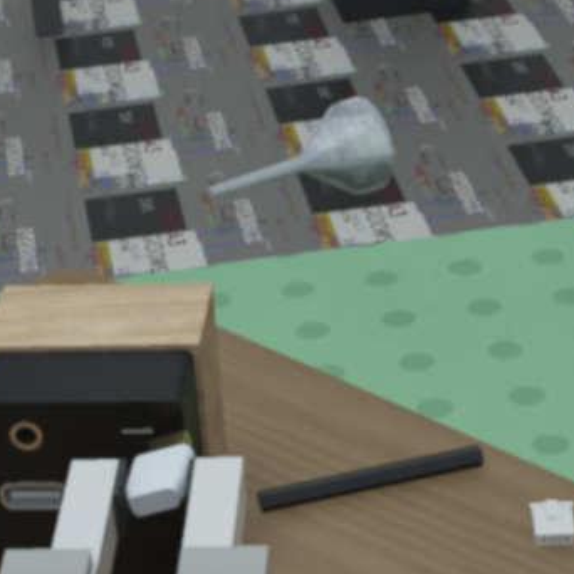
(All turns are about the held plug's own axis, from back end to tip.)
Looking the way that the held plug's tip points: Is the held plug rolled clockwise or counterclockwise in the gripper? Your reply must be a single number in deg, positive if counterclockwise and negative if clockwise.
+17
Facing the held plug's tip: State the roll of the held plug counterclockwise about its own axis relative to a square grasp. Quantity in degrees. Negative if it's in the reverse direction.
-17
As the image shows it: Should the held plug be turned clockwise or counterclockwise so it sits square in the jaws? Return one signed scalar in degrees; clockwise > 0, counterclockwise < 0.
+17
